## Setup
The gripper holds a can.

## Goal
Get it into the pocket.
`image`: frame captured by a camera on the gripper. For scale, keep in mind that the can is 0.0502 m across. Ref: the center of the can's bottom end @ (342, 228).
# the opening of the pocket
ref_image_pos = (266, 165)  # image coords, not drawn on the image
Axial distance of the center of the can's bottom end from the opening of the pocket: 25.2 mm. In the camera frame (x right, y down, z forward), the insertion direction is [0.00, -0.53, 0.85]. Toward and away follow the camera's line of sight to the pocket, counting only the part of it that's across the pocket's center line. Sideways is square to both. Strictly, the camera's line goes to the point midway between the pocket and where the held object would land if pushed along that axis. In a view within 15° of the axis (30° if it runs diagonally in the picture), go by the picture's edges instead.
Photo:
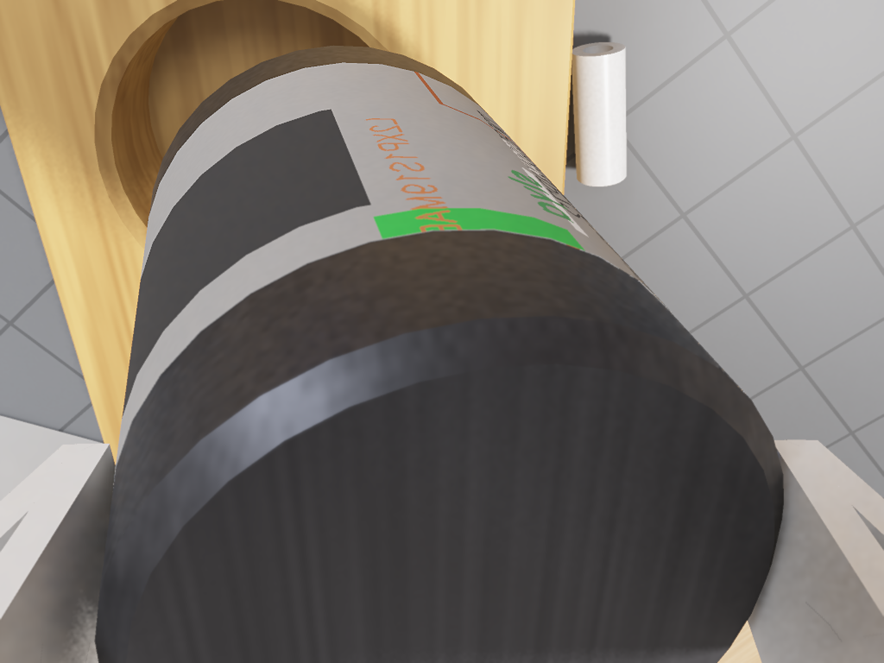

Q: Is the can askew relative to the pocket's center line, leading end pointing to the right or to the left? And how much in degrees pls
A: 12.5° left
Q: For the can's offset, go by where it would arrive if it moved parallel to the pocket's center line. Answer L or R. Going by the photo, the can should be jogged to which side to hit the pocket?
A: L
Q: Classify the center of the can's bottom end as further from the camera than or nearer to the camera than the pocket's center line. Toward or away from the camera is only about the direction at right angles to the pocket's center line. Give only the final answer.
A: Nearer
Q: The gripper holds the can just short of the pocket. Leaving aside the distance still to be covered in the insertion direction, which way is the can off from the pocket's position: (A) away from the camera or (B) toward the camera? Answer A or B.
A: B
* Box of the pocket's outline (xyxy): [108, 1, 421, 299]
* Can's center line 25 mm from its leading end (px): (372, 320)
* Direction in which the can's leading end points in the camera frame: [-0.24, -0.52, 0.82]
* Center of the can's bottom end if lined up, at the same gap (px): (234, 230)
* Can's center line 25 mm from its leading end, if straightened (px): (320, 322)
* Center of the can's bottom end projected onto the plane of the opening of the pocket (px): (357, 163)
